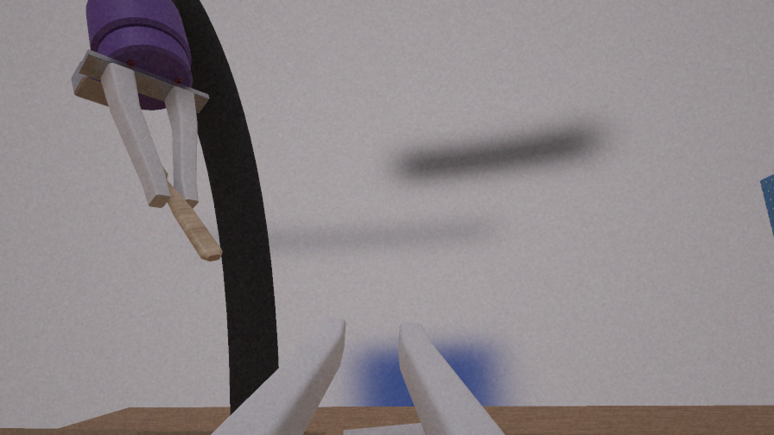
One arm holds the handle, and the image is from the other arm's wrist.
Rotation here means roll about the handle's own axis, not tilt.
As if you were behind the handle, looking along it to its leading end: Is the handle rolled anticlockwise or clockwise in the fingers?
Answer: Clockwise
